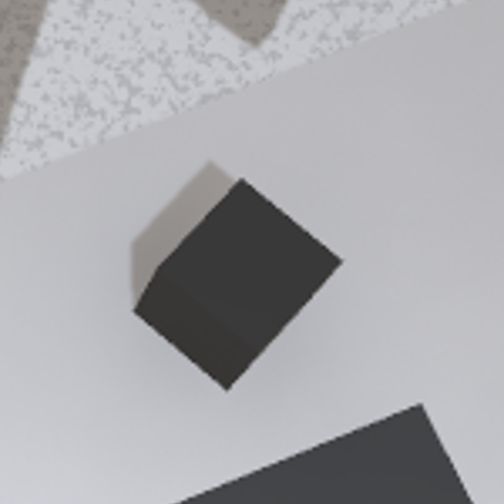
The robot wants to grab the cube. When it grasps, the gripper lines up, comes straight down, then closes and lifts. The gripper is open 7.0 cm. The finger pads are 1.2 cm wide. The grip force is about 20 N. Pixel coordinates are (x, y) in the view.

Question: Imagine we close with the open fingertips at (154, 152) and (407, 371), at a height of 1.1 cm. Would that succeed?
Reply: Yes
